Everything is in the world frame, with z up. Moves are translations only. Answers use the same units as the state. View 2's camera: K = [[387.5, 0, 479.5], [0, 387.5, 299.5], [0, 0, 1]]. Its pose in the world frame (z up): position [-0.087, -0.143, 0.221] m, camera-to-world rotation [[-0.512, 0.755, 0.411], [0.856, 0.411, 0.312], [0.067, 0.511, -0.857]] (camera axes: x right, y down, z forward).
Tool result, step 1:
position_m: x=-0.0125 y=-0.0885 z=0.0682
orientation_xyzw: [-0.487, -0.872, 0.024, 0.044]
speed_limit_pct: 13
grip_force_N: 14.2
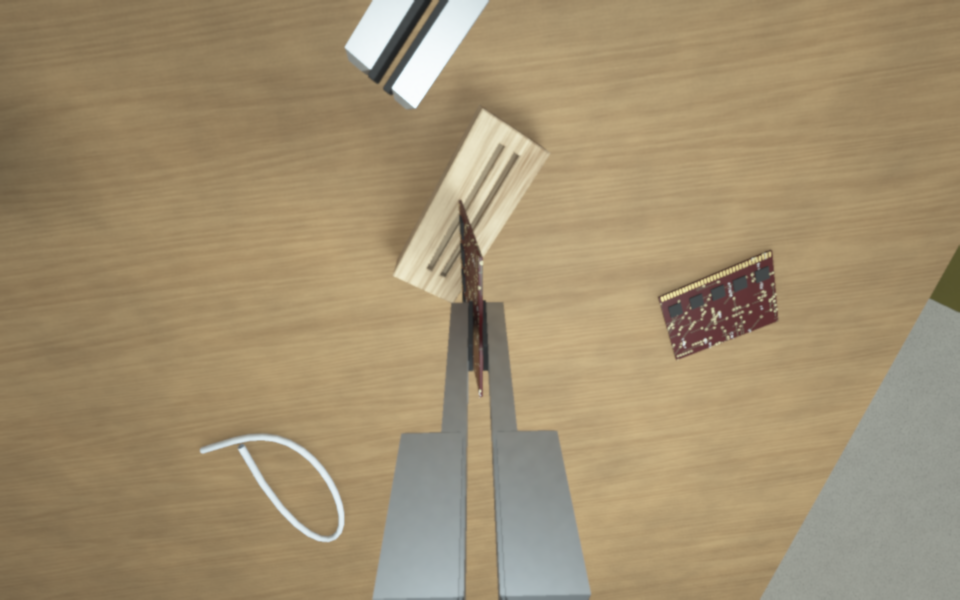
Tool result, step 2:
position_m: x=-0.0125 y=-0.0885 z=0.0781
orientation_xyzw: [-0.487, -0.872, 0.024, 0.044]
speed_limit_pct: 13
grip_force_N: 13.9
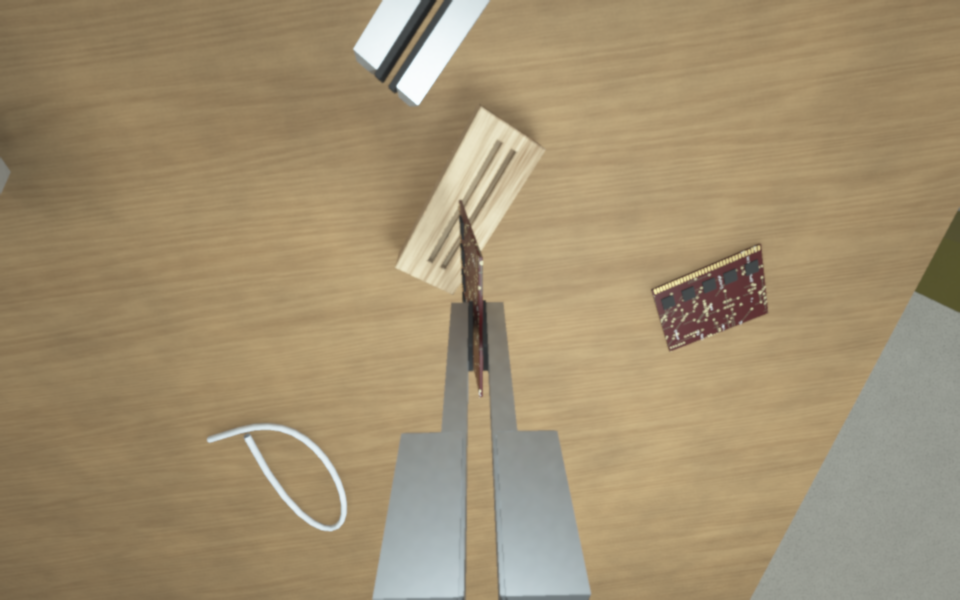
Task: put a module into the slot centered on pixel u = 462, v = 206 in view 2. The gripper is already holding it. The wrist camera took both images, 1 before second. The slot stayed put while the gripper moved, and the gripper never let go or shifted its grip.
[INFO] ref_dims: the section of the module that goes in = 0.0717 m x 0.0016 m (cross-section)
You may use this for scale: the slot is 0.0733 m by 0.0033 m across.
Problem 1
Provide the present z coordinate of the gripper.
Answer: 0.0781

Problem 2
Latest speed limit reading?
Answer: 13%

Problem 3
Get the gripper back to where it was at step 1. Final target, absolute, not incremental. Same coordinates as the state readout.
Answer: x=-0.0125 y=-0.0885 z=0.0682

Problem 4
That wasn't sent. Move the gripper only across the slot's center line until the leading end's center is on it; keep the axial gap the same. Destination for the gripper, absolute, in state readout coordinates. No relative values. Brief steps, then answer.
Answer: Now at x=-0.0125 y=-0.0885 z=0.0781
Move by x=-0.0247 y=-0.0136 z=0.0000
x: -0.0125 - 0.0247 = -0.0372
y: -0.0885 - 0.0136 = -0.1021
z: 0.0781 + 0.0000 = 0.0781
Answer: x=-0.0372 y=-0.1021 z=0.0781
